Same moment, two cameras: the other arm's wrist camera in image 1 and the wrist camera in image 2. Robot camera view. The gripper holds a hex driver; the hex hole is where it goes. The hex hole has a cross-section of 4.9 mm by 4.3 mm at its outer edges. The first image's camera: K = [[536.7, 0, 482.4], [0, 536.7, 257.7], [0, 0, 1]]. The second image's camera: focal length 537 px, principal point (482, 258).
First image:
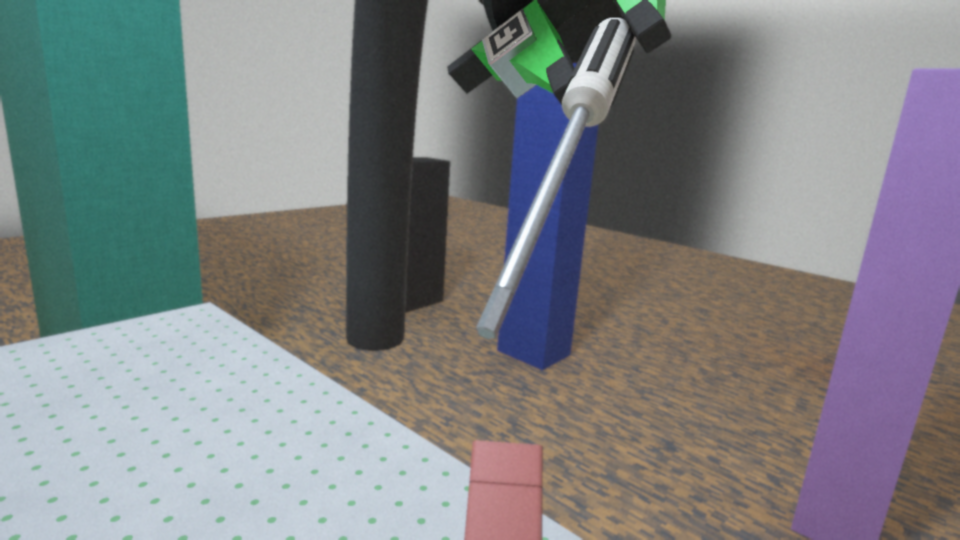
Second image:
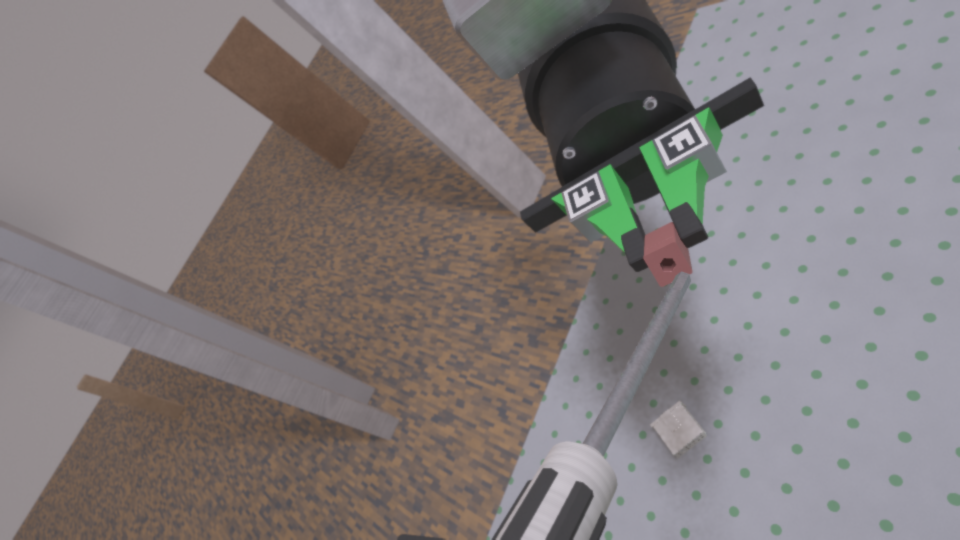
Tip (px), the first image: (485, 333)
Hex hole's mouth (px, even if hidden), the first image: (507, 455)
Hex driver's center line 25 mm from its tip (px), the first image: (527, 238)
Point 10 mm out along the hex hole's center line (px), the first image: (509, 398)
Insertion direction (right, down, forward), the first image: [-0.08, 0.77, -0.63]
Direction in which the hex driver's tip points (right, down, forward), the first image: [-0.36, 0.74, -0.57]
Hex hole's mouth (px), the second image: (667, 264)
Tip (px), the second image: (683, 277)
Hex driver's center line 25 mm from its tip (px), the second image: (658, 324)
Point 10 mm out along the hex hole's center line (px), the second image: (668, 276)
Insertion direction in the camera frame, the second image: [0.29, -0.32, 0.90]
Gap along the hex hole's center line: 21.8 mm
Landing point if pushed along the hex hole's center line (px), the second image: (680, 252)
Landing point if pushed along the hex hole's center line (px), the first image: (475, 449)
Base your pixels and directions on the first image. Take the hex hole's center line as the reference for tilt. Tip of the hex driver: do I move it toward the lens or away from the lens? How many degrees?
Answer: Toward the lens, 2°
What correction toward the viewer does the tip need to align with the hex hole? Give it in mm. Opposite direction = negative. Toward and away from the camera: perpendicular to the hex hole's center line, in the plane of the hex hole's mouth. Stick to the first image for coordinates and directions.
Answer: -1.7
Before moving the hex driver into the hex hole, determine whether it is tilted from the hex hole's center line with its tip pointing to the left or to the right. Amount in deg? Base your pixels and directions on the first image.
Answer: Left, 17°
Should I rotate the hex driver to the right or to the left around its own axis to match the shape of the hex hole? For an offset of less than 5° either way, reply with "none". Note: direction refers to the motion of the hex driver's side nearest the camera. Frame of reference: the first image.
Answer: Right
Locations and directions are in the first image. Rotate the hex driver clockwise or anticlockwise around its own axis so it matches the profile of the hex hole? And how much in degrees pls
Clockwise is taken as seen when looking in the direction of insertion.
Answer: Anticlockwise, 14°
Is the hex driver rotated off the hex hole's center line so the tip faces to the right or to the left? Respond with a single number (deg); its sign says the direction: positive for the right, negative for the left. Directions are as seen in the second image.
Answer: 16
